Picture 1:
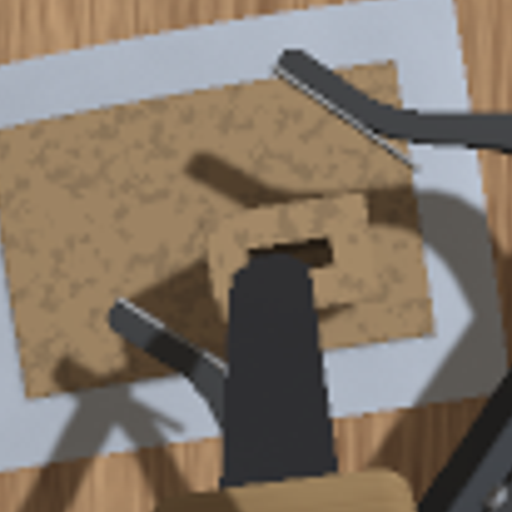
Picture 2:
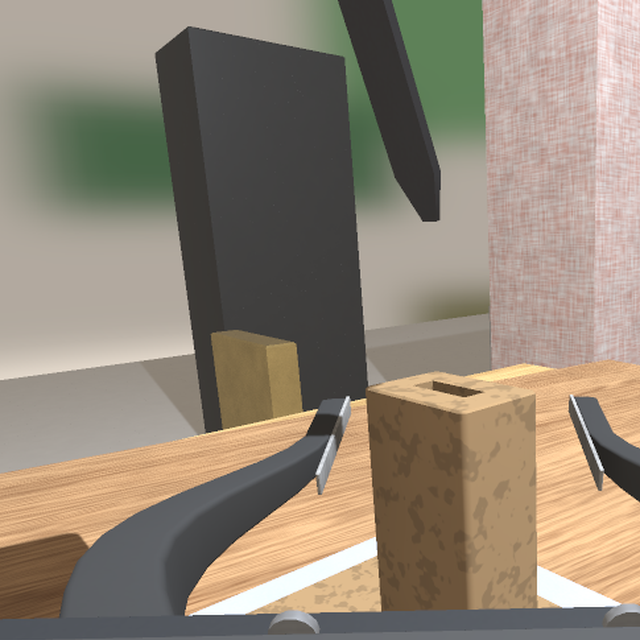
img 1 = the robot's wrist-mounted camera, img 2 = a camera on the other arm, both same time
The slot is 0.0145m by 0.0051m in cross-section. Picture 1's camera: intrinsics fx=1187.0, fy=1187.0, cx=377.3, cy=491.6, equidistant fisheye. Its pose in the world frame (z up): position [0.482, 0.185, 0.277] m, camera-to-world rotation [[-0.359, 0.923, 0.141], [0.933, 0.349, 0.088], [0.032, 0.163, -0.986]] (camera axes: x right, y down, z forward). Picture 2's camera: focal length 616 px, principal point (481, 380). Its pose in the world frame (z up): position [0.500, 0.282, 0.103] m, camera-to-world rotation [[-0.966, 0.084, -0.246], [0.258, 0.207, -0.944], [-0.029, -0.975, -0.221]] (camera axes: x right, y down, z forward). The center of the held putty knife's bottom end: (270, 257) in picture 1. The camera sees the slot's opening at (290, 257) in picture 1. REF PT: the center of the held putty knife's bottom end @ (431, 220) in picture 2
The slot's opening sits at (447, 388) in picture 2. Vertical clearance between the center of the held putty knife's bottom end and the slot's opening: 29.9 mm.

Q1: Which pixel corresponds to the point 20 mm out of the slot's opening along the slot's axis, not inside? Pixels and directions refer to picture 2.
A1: (443, 278)
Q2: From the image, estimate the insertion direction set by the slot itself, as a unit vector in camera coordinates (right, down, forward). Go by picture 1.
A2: [-0.03, -0.16, 0.99]
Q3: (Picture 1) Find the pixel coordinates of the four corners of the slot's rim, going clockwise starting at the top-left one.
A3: (245, 249), (330, 236), (334, 265), (249, 279)
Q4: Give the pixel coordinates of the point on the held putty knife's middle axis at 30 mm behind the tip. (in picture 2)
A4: (372, 29)
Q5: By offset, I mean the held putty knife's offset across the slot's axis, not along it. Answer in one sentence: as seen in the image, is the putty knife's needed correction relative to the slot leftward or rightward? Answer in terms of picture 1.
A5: Its needed correction is rightward.
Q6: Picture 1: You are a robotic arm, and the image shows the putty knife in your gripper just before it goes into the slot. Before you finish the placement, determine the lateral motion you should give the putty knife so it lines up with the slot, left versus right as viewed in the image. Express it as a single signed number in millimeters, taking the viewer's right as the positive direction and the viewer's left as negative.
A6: +2 mm
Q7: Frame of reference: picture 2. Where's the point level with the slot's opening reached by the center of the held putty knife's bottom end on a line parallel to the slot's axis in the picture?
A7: (438, 388)
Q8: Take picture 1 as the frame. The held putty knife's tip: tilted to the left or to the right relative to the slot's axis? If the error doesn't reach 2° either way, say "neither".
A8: left
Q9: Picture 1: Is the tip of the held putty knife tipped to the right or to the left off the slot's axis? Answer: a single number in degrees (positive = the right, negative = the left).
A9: -4
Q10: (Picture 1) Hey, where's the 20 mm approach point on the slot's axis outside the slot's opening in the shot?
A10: (284, 253)
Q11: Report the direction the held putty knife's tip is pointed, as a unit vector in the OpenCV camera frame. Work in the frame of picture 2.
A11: [0.26, 0.85, 0.45]
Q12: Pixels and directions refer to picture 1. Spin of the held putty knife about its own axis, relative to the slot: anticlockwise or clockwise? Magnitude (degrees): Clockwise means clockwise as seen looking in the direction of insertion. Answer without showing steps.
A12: clockwise, 2°
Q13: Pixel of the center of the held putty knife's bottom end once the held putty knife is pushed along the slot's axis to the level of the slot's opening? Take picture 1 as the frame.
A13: (280, 263)
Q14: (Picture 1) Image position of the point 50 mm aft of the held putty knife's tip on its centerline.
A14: (276, 401)
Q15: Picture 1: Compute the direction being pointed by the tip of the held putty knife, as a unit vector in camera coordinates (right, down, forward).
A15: [-0.10, -0.48, 0.87]
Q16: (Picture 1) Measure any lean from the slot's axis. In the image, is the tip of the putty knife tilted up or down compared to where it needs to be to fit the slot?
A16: up
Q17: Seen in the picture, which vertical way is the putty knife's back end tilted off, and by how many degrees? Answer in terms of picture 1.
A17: Down, 20°
